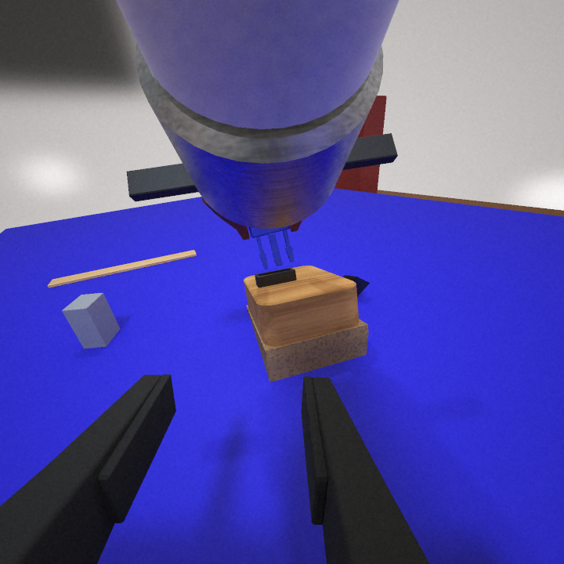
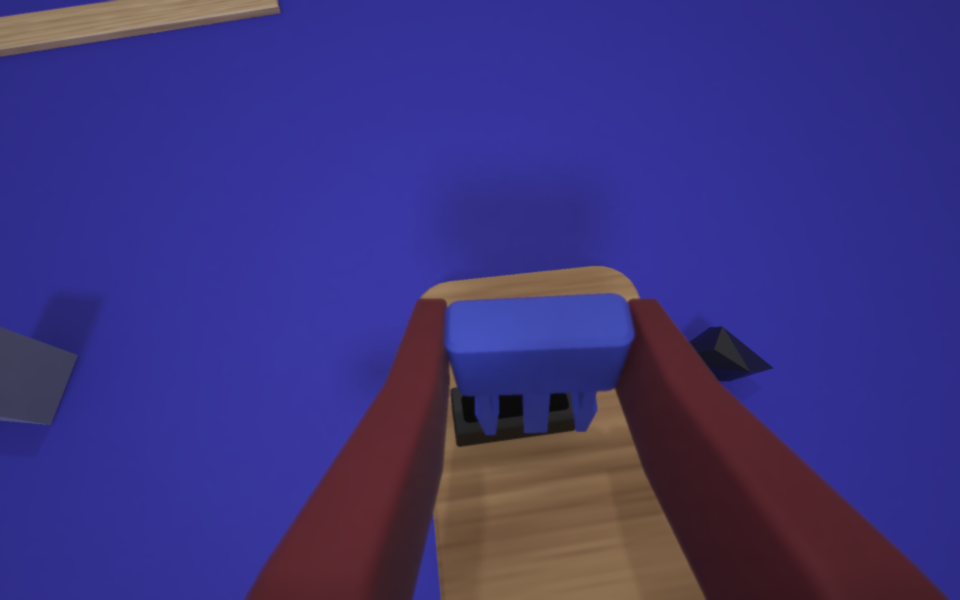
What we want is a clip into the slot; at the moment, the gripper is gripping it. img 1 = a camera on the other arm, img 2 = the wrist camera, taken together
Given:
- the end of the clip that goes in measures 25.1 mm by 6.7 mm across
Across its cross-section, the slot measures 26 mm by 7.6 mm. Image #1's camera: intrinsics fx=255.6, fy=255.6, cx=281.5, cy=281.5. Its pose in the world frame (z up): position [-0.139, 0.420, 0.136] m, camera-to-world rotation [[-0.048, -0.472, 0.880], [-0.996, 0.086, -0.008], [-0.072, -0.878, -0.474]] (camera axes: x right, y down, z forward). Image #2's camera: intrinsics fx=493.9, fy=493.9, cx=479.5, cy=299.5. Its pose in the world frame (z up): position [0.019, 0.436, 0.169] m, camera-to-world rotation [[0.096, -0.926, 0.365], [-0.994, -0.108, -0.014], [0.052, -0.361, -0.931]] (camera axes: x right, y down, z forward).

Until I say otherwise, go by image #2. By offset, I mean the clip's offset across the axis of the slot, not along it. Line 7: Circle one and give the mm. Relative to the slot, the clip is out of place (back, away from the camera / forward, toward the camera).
Forward, toward the camera, 5.9 mm
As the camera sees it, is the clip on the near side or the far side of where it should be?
the near side
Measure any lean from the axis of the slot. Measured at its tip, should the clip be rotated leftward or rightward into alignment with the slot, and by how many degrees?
Leftward, 5°
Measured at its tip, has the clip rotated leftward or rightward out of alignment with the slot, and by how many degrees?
Rightward, 5°
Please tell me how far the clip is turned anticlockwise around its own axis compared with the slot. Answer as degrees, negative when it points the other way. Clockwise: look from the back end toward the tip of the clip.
-8
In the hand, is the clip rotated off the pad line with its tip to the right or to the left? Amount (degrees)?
5° right
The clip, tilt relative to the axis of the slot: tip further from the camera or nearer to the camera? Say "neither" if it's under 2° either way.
Further
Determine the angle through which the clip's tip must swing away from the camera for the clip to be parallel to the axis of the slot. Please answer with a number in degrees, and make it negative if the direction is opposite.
-3
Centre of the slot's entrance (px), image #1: [274, 272]
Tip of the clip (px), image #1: [279, 264]
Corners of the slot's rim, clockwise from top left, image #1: [257, 274], [289, 268], [291, 269], [259, 276]
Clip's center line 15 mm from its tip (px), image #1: [274, 245]
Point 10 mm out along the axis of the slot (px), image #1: [272, 259]
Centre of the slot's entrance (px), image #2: [515, 402]
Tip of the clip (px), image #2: [534, 419]
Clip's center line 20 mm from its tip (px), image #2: [535, 381]
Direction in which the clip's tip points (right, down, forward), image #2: [0.08, 0.56, 0.82]
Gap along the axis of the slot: 6.4 mm
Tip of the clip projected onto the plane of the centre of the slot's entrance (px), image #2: [531, 429]
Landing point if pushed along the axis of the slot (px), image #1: [280, 273]
